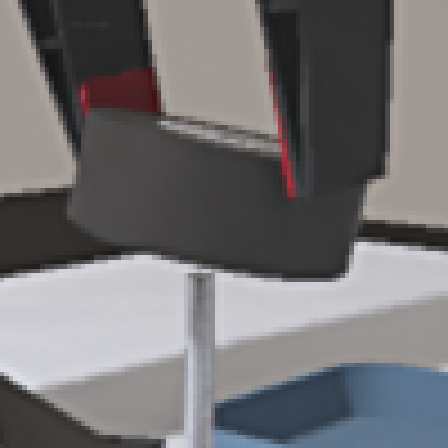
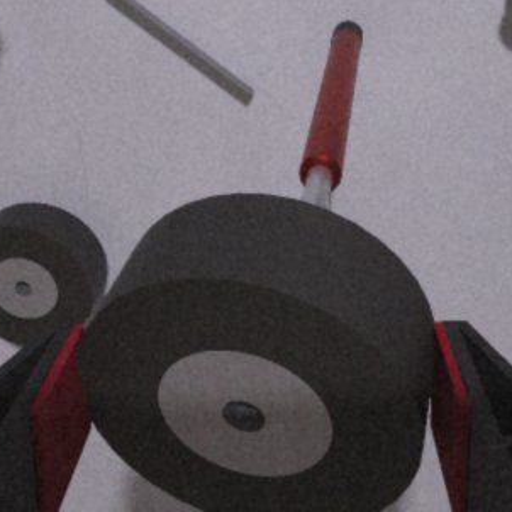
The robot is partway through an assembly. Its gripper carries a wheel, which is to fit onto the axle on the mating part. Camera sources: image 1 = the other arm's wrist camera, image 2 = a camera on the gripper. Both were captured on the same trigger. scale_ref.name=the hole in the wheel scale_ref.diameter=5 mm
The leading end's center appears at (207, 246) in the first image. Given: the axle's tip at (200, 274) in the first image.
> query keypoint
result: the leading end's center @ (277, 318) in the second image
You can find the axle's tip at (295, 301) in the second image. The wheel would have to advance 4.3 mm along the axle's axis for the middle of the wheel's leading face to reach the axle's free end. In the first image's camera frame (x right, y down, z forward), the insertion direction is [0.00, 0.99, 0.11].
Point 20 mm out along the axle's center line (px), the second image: (274, 406)

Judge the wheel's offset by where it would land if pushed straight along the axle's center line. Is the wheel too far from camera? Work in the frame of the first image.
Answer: No

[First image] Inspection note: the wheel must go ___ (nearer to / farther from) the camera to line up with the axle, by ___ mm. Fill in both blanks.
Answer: Farther from, 1 mm
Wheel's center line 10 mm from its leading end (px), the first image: (222, 175)

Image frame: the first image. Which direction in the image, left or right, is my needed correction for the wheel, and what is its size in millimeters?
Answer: Left, 1 mm
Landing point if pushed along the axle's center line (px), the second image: (282, 299)
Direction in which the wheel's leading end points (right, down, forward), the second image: [0.22, -0.51, 0.83]
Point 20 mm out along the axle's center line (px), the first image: (201, 132)
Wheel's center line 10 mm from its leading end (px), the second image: (256, 379)
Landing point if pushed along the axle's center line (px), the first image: (206, 276)

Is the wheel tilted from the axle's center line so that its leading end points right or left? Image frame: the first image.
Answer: Left

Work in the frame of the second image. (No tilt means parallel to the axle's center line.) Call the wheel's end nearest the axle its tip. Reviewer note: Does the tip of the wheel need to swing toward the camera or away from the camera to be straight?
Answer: The tip needs to swing 10° away from the camera.
